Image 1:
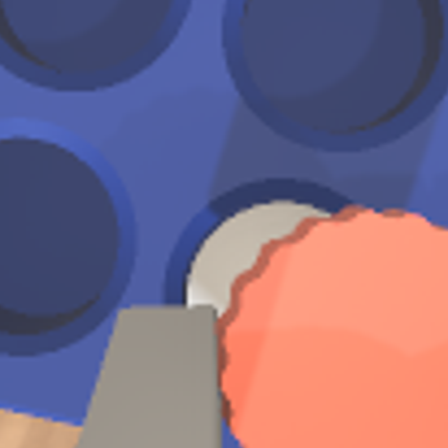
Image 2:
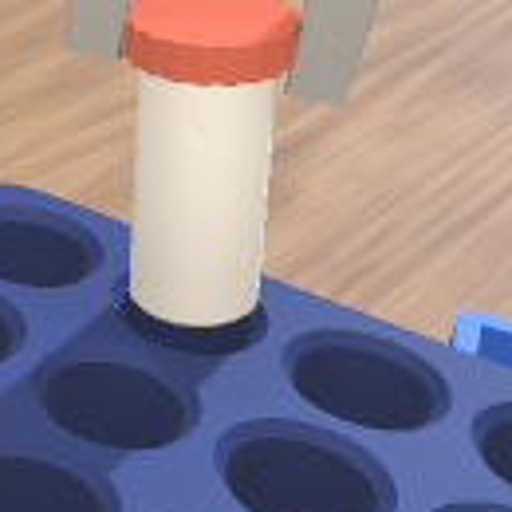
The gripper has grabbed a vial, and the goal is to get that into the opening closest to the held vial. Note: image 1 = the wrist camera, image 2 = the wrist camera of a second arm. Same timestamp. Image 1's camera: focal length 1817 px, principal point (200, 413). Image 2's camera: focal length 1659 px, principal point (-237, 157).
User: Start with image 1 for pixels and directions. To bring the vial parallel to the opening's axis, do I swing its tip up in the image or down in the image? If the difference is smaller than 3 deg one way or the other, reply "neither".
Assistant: neither
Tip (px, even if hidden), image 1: (279, 297)
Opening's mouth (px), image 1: (281, 297)
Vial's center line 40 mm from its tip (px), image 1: (358, 355)
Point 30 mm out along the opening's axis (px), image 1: (288, 332)
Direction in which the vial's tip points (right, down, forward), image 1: [-0.12, -0.18, 0.98]
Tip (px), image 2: (192, 296)
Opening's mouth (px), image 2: (188, 308)
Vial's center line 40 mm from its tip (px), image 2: (208, 59)
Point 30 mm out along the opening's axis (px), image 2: (228, 141)
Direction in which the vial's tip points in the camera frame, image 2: [0.05, 0.90, 0.44]
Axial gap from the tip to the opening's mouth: 2.3 mm
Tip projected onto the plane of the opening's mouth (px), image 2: (189, 309)
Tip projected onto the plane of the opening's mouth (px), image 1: (279, 294)
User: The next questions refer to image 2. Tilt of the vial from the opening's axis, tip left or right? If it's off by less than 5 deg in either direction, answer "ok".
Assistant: Right
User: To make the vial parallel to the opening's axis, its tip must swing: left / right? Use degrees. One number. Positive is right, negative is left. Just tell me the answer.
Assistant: -8
